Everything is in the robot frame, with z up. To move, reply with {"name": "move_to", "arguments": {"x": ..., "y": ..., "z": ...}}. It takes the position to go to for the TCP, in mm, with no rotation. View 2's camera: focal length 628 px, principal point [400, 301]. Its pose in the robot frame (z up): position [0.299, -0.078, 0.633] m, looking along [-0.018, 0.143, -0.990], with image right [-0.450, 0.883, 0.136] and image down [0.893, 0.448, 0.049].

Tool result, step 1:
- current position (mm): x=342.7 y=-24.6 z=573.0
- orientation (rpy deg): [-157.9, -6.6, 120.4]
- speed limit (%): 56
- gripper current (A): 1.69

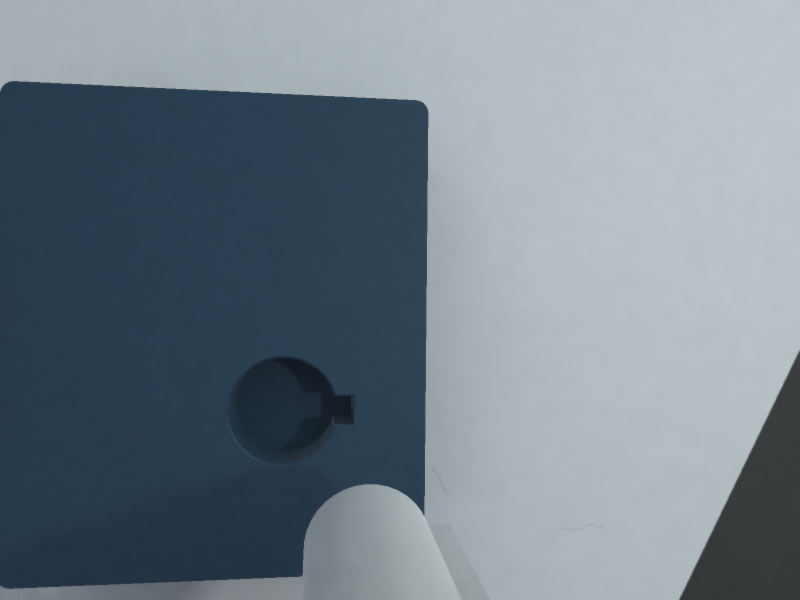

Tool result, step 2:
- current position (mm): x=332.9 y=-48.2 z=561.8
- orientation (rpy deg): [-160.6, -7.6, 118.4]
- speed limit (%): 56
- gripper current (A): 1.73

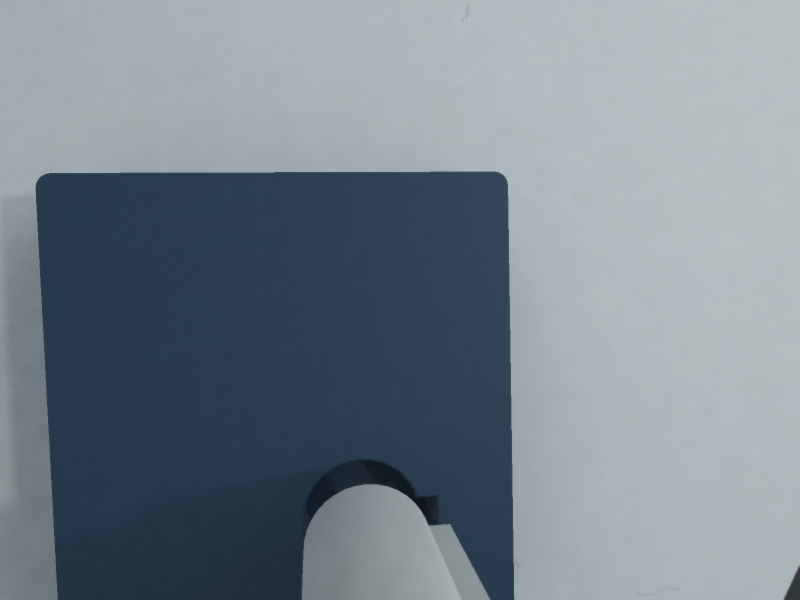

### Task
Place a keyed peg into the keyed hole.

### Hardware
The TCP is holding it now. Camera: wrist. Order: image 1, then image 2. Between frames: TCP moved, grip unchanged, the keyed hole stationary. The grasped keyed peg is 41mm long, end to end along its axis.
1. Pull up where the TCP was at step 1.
x=342.7 y=-24.6 z=573.0
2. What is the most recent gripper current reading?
1.73 A
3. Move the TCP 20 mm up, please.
{"name": "move_to", "arguments": {"x": 332.9, "y": -48.2, "z": 581.8}}
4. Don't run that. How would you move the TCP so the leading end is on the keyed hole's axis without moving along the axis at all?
{"name": "move_to", "arguments": {"x": 333.0, "y": -48.2, "z": 561.8}}
